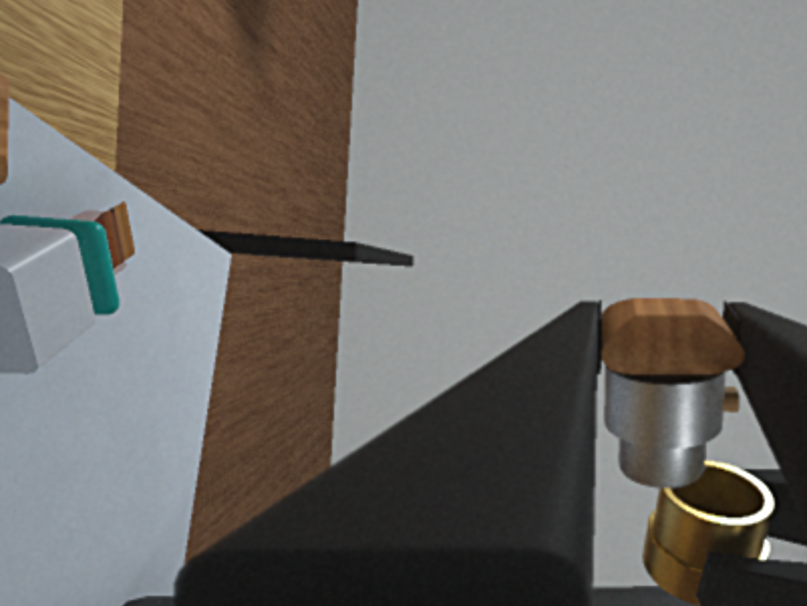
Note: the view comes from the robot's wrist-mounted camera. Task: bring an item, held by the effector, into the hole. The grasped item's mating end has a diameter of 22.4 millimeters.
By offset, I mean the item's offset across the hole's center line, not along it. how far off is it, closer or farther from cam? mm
closer, 9.0 mm
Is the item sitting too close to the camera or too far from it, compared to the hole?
Too close
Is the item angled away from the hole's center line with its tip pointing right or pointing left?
right
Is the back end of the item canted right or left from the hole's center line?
left
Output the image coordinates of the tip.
(661, 466)
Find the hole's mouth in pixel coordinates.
(716, 489)
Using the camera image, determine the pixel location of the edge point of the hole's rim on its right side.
(764, 500)
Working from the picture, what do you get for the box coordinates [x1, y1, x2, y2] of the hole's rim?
[670, 465, 763, 517]
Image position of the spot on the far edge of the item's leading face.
(666, 448)
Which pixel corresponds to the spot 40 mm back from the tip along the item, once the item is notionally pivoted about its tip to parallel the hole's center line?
(687, 319)
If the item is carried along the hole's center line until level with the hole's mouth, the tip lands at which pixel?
(656, 494)
